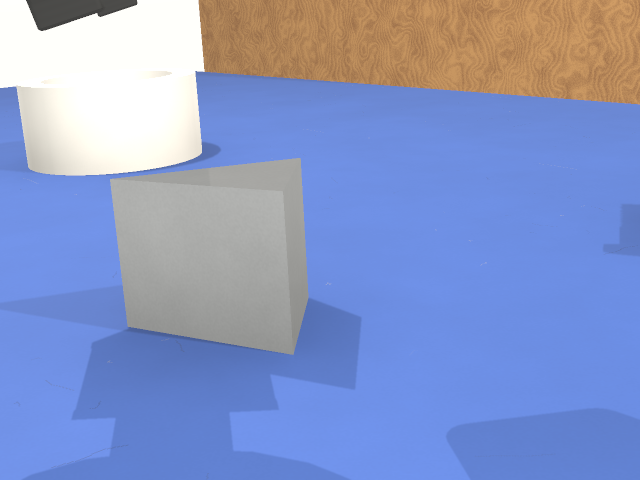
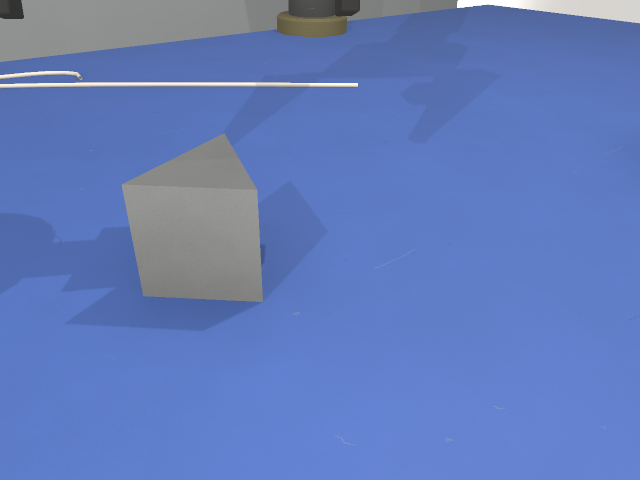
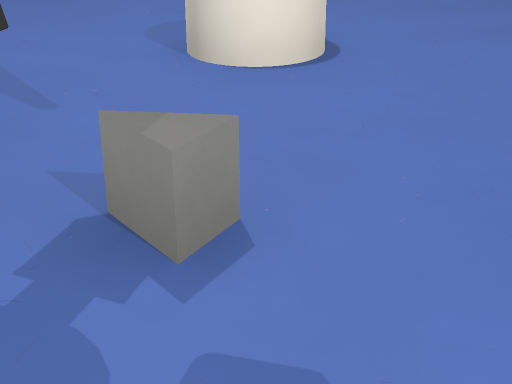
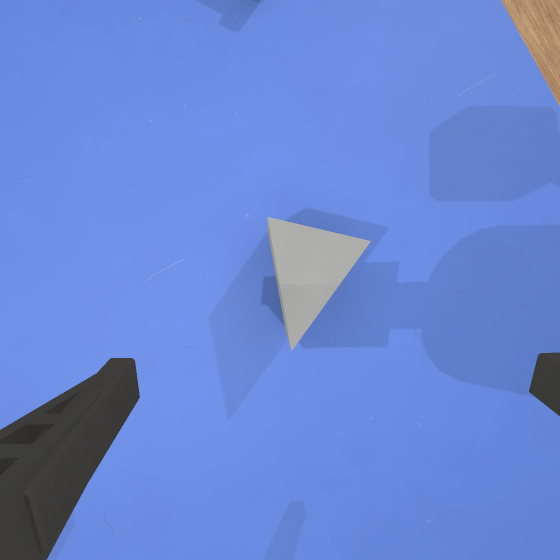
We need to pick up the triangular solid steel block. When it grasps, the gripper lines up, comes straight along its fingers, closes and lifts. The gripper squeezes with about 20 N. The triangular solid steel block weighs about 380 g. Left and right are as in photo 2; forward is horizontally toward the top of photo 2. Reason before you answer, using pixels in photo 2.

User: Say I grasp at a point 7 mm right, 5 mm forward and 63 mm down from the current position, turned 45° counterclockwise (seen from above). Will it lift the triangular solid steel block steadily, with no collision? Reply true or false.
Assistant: Open fingertips: (110, 227) and (300, 140)
Their height above the table: 25 mm
Way in: clear.
The fingers overlap it by 12 mm from their tips.
They only catch its edge, so the first finger pushes it aside.
Answer: false
